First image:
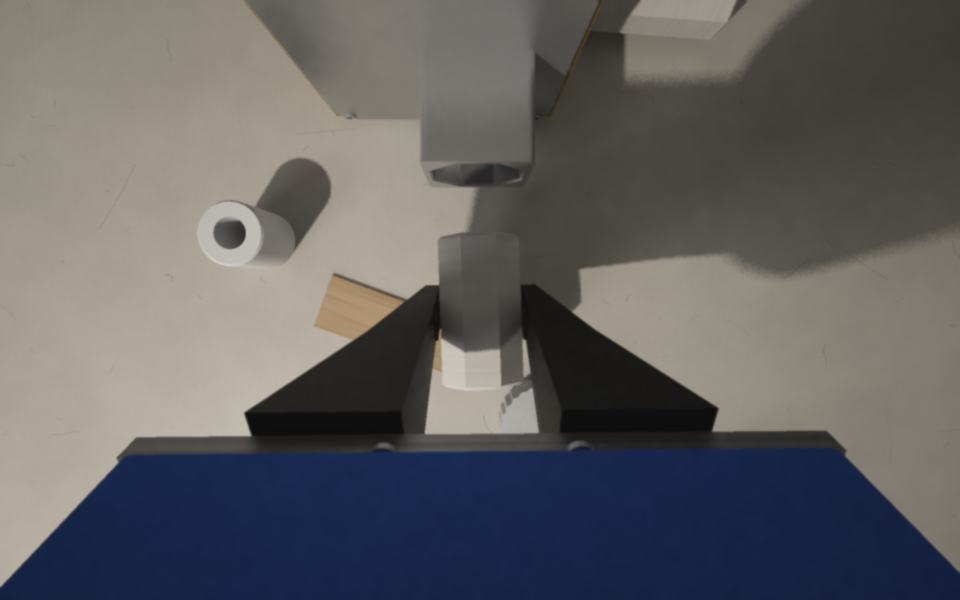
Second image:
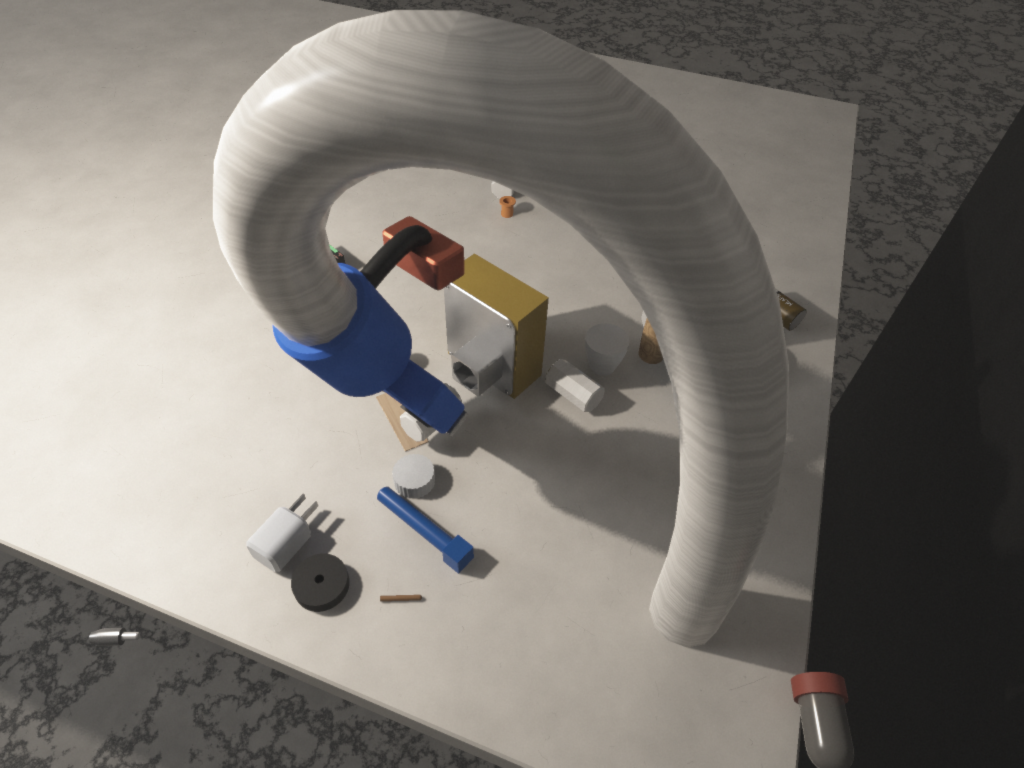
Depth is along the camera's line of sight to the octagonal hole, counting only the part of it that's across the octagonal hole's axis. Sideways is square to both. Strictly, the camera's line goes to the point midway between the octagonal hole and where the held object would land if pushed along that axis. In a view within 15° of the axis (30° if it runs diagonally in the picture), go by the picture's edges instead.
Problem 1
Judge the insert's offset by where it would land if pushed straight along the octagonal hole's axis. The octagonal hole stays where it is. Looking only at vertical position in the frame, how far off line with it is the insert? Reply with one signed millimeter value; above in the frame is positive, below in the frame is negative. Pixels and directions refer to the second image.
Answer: -5 mm
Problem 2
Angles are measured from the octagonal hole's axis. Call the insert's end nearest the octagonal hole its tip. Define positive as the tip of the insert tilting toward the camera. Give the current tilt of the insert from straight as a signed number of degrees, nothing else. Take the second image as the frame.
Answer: -3
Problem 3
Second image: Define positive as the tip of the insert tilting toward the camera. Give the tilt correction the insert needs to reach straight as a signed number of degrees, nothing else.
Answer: 3
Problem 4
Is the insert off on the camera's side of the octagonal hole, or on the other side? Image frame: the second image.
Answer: the other side
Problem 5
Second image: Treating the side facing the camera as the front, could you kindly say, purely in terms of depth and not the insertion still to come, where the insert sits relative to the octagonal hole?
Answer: Behind it
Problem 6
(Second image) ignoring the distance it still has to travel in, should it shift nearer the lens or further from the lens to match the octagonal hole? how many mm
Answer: nearer the lens, 8 mm
